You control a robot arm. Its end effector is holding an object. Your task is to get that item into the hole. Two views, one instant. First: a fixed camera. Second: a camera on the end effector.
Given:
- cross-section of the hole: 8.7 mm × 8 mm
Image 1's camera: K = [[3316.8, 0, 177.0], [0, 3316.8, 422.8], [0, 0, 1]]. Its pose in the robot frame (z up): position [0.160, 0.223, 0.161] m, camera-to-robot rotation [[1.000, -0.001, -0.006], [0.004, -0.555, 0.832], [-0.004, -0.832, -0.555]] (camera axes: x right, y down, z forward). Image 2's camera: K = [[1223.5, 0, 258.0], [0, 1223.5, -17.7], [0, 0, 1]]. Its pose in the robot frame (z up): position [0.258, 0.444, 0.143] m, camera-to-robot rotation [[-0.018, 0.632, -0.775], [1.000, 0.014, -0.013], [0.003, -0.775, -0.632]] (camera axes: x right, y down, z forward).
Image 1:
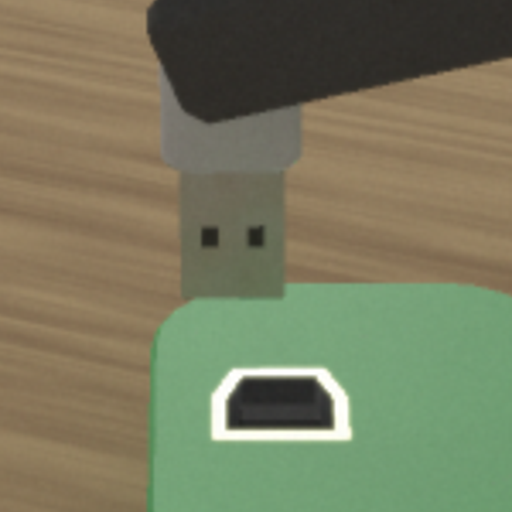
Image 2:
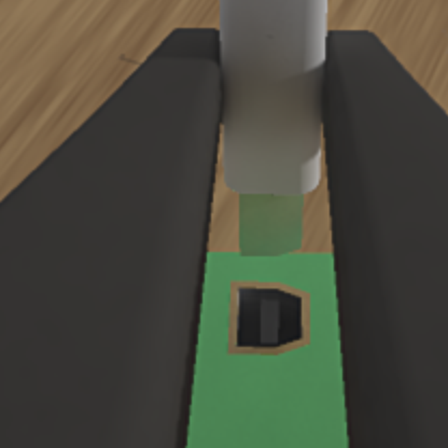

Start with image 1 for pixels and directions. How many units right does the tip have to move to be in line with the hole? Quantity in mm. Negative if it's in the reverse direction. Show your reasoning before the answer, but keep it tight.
Tip at (232, 275), hole at (280, 403)
Gap along the axis ≈ 11.9 mm
Pushed straight in, it lands at (232, 403)
Its miss has a component of 47.8 px left
Scale that way ≈ 12.54 px/mm
Offset = 47.8 / 12.54 = 3.8 mm
Final answer: 3.8
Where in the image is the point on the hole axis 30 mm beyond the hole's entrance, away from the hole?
(285, 68)
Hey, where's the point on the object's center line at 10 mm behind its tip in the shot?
(231, 163)
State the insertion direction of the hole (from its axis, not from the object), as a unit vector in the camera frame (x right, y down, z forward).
[0.00, 0.83, 0.55]
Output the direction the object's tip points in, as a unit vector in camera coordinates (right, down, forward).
[0.02, 0.83, 0.56]
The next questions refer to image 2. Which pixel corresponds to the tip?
(271, 231)
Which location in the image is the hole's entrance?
(269, 317)
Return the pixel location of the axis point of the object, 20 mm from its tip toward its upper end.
(272, 111)
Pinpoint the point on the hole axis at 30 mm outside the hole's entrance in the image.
(272, 150)
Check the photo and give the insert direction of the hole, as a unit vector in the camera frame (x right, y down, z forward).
[0.00, 0.78, 0.63]
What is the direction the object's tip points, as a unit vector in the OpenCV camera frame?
[0.00, 0.78, 0.62]
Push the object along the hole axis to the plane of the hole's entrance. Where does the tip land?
(270, 292)
